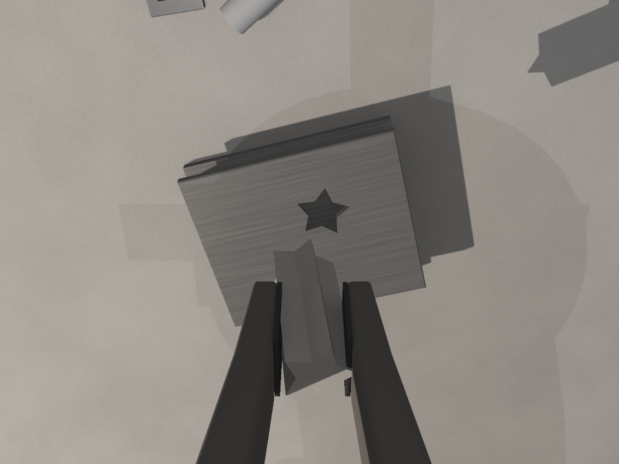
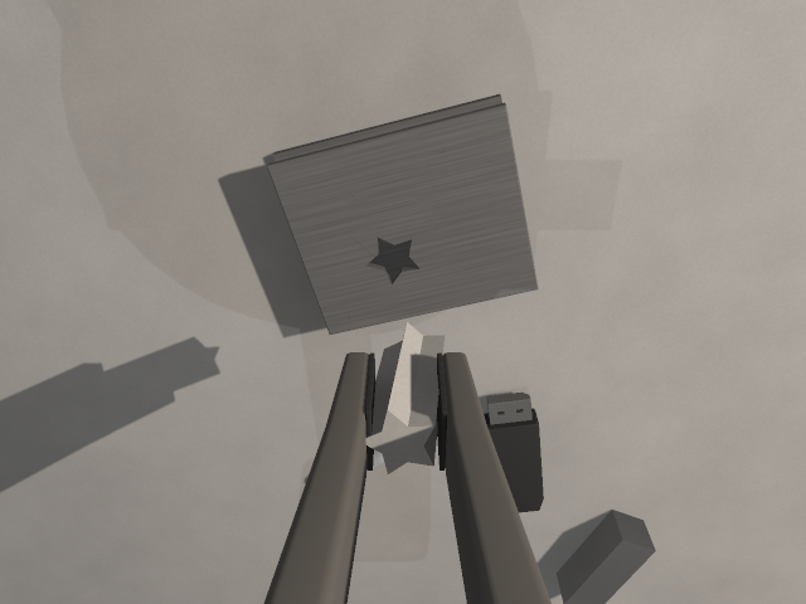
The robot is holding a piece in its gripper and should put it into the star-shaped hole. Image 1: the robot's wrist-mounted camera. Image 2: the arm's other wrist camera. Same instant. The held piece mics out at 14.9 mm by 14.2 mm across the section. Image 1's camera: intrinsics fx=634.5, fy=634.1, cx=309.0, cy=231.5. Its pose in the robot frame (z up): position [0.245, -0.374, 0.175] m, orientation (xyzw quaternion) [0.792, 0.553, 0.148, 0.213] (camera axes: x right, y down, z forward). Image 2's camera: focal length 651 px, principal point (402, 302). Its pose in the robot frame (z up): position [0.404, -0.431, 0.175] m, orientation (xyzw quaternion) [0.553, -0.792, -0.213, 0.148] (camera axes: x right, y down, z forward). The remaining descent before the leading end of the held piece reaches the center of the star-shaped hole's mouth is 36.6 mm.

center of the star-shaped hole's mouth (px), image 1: (322, 212)
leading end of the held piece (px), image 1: (300, 264)
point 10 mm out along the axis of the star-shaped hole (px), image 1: (323, 229)
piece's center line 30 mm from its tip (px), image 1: (315, 357)
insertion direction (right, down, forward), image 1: [0.00, -0.50, 0.87]
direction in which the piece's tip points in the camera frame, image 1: [-0.11, -0.57, 0.82]
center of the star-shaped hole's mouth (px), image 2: (393, 259)
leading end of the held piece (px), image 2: (417, 350)
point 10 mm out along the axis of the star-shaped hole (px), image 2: (392, 276)
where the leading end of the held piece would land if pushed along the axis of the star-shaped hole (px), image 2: (414, 277)
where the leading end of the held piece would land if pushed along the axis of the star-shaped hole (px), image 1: (302, 195)
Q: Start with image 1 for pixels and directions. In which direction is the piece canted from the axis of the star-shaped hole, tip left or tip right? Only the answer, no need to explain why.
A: left
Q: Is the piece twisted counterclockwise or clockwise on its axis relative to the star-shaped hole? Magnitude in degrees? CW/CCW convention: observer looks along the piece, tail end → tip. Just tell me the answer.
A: clockwise, 14 degrees
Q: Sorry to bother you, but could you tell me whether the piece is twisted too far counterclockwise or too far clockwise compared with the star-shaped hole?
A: Clockwise
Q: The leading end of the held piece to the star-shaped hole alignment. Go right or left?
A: right
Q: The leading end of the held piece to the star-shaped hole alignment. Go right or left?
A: right
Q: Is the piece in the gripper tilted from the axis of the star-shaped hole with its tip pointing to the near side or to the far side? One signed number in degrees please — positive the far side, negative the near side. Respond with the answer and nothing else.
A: -5
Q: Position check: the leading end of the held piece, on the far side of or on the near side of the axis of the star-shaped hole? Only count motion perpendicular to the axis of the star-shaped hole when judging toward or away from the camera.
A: near side
